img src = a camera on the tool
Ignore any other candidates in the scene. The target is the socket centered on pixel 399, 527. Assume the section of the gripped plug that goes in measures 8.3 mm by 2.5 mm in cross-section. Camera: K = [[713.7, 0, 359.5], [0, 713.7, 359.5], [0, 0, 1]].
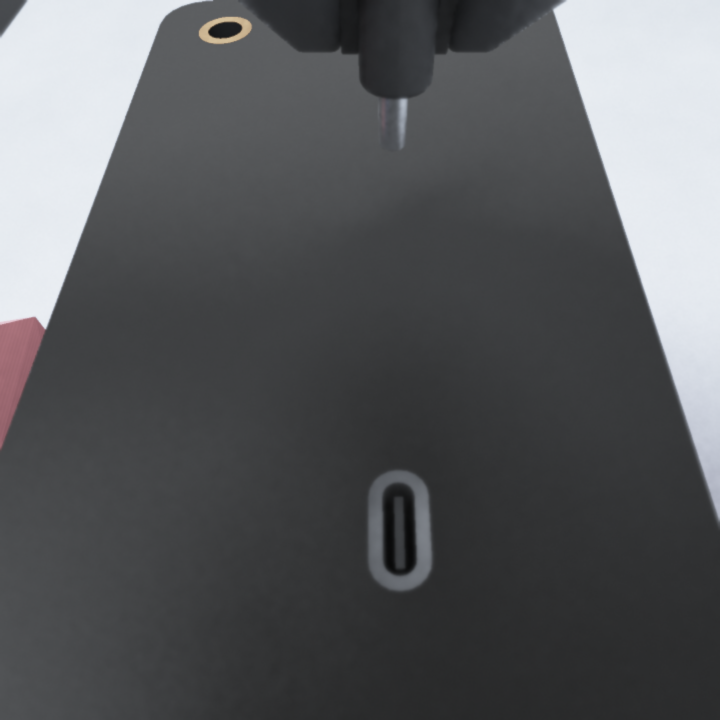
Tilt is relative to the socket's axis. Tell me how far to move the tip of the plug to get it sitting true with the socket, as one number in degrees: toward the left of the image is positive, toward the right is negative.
-4°
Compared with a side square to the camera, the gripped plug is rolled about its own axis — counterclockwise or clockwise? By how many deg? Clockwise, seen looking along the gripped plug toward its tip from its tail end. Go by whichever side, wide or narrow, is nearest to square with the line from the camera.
3° counterclockwise
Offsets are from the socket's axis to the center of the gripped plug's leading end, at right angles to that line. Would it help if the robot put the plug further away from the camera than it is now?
No
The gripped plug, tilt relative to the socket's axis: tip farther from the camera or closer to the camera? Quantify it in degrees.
2° closer
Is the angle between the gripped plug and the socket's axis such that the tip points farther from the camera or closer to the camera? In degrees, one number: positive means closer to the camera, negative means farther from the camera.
2
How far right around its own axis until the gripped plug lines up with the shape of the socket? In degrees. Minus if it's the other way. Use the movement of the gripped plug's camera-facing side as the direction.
-1
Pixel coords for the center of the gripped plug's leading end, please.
(391,128)
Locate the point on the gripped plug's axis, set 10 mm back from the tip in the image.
(395,24)
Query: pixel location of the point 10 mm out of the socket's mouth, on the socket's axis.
(395,469)
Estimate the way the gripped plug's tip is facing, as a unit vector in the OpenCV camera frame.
[0.00, 0.65, 0.76]
